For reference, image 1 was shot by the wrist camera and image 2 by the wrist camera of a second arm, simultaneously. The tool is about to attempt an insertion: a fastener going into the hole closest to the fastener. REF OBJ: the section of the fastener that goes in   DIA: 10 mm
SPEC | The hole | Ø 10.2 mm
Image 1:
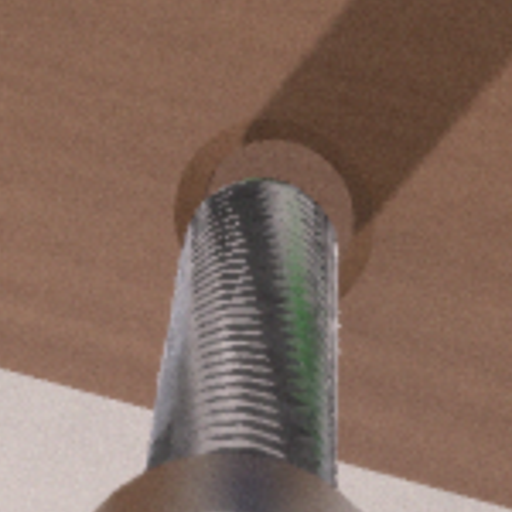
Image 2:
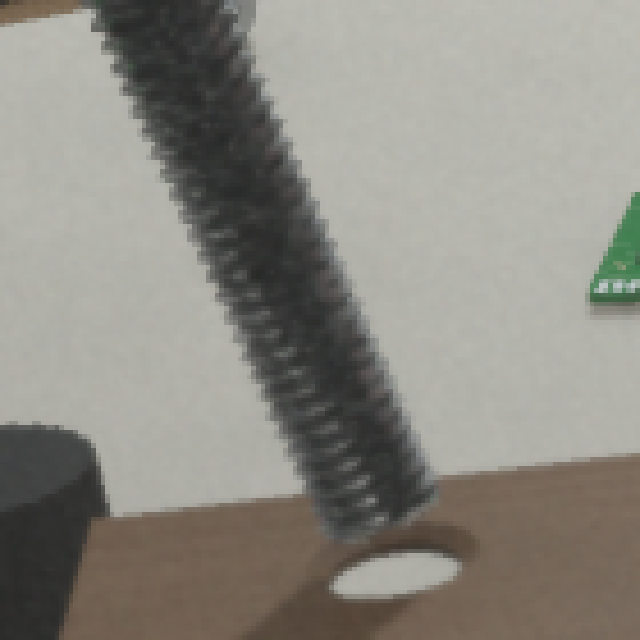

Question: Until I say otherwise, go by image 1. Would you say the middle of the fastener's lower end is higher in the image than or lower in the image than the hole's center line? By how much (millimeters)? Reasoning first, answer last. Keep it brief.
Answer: Tip at [260, 248], hole at [273, 221]
Gap along the axis ≈ 3.4 mm
Pushed straight in, it lands at [273, 235]
Its miss has a component of 14.2 px down in the image
Scale that way ≈ 15.07 px/mm
Offset = 14.2 / 15.07 = 0.9 mm
Answer: Lower, 0.9 mm
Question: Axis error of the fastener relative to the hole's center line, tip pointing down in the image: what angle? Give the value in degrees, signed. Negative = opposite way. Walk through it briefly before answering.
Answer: Tip at [260, 248]
30 mm back along its center line: [244, 439]
If it were straight, that would be at [125, 389]
The difference has a component of 46.7 px down in the image
At about 18.03 px/mm, that's 46.7 / 18.03 = 2.6 mm
Its tail end leans asin(2.6 / 30) = 5° that way, so its tip points up in the image
Answer: -5
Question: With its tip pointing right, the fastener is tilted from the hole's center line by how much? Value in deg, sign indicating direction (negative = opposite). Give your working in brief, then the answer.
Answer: Tip at [260, 248]
30 mm back along its center line: [244, 439]
If it were straight, that would be at [125, 389]
The difference has a component of 113.5 px right
At about 18.37 px/mm, that's 113.5 / 18.37 = 6.2 mm
Its tail end leans asin(6.2 / 30) = 12° that way, so its tip points left
Answer: -12
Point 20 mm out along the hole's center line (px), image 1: [192, 304]
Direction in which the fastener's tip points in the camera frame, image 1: [0.00, -0.45, 0.90]
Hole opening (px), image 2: [393, 558]
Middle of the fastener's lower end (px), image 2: [384, 514]
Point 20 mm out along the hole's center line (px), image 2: [348, 318]
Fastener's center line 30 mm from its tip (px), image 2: [224, 155]
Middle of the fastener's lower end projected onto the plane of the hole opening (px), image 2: [391, 553]
